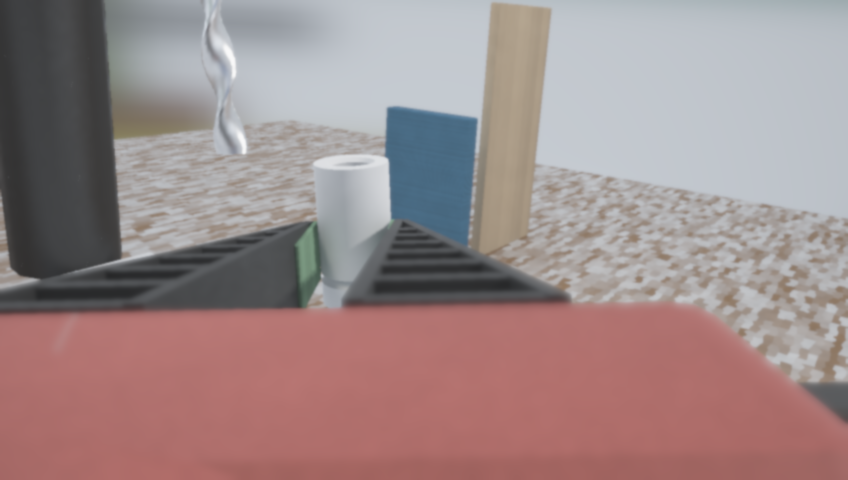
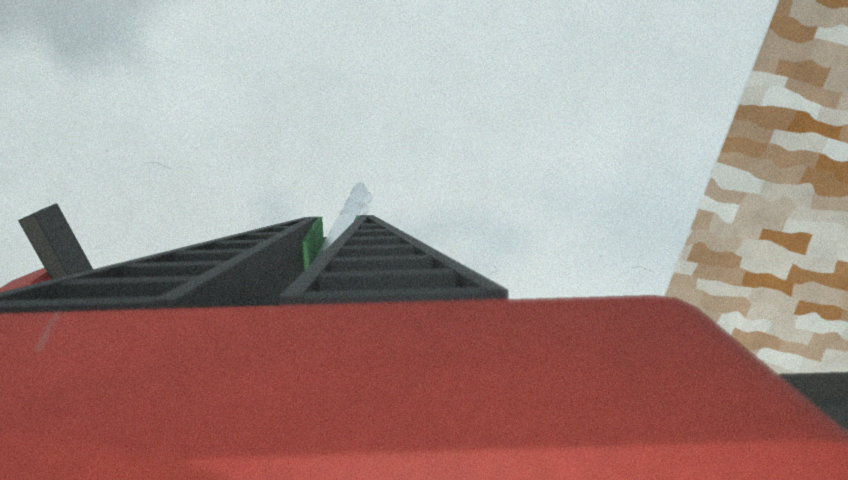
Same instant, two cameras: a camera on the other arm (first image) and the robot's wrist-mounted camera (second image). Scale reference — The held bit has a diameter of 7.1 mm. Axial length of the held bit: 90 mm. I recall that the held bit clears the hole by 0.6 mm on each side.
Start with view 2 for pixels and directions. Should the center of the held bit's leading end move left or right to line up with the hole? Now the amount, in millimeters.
Right, 8.8 mm
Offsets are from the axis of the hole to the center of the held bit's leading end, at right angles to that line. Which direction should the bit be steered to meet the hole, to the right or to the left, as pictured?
It should be steered to the right.
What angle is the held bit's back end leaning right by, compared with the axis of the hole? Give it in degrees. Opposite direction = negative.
0
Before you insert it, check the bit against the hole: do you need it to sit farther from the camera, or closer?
Farther
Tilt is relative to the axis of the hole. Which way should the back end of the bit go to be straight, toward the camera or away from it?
Away from the camera, by 3°.
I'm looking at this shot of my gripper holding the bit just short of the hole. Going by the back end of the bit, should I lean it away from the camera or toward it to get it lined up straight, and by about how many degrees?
Away from the camera, 3°
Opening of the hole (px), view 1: (350, 161)
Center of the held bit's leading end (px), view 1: (231, 153)
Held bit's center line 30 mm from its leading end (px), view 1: (212, 11)
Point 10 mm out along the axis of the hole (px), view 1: (348, 113)
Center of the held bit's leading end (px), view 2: (362, 193)
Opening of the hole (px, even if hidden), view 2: (364, 283)
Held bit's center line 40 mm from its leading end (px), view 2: (352, 219)
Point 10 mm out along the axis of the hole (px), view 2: (361, 295)
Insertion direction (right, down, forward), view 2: [0.01, -0.28, 0.96]
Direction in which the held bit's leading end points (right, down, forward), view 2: [-0.01, -0.23, 0.97]
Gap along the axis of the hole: 0.3 mm
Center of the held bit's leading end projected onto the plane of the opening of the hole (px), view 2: (363, 192)
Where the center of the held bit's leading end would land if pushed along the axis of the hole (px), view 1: (231, 154)
